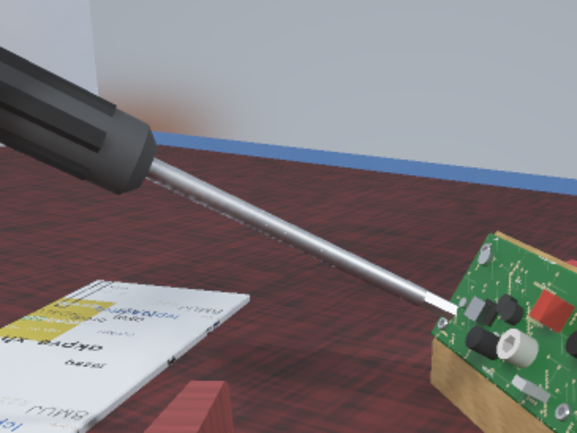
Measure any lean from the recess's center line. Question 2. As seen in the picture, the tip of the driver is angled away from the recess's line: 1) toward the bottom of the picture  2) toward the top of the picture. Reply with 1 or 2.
2

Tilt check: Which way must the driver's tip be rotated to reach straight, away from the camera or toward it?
The tip must be rotated 2.2° away from the camera.

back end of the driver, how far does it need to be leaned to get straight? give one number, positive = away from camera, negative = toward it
-2.2°

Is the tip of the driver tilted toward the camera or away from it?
toward

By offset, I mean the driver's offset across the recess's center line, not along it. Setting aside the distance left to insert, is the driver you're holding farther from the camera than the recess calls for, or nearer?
Farther

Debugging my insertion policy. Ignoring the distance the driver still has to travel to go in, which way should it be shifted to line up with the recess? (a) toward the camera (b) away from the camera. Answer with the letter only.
a
